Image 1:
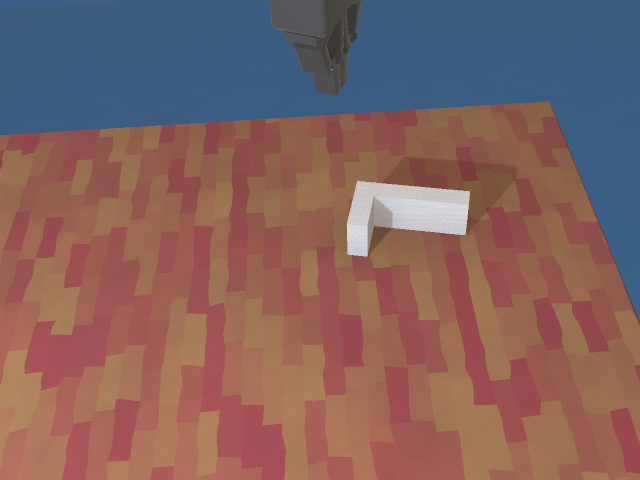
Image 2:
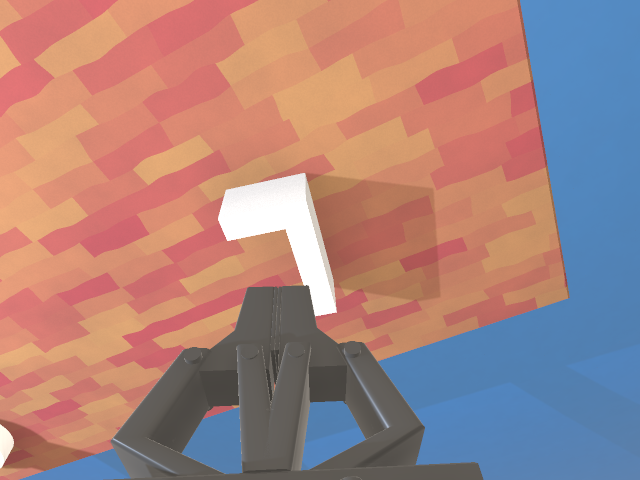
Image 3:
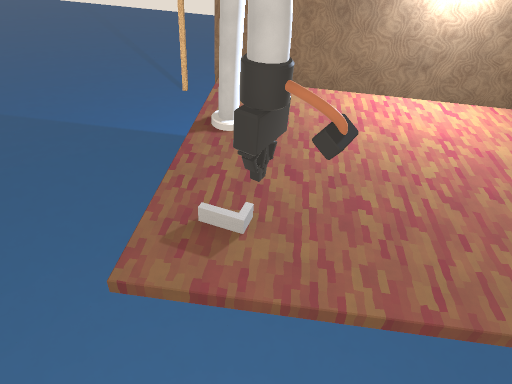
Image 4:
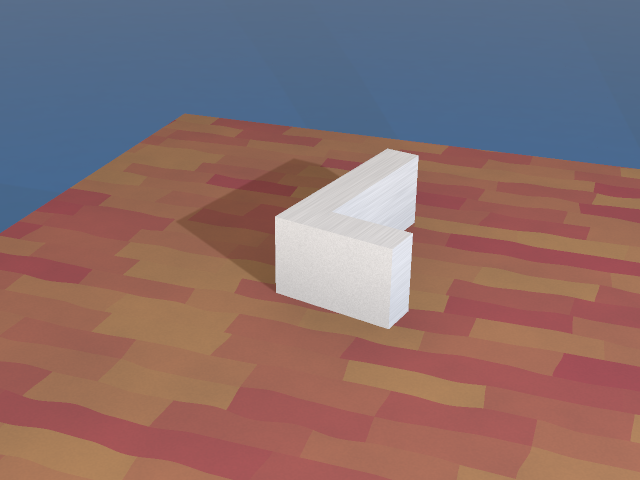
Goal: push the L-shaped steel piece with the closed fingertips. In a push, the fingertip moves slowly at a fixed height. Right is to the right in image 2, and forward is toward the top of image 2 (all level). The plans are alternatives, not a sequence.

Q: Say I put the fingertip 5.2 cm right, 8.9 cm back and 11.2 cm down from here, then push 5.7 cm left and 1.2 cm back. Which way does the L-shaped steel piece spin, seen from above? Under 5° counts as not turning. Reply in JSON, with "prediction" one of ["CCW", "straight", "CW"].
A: {"prediction": "CW"}

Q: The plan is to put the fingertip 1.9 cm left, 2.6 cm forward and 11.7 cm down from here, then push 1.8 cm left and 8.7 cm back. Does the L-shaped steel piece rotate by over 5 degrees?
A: Yes

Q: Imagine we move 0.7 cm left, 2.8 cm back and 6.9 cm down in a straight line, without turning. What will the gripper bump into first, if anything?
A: Nothing

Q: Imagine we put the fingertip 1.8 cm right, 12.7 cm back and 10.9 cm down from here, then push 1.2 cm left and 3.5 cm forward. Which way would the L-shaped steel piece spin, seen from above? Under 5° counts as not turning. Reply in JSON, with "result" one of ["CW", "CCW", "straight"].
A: {"result": "straight"}

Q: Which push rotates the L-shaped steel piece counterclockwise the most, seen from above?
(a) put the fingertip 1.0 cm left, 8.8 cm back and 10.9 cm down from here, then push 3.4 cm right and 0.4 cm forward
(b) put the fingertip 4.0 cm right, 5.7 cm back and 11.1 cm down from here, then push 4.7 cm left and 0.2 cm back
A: (a)

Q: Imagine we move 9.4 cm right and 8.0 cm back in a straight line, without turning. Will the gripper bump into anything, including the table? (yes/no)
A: no

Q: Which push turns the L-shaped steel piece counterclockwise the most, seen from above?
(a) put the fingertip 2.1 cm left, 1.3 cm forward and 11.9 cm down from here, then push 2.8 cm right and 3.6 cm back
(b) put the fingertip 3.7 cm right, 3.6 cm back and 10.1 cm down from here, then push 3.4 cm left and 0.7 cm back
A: (b)
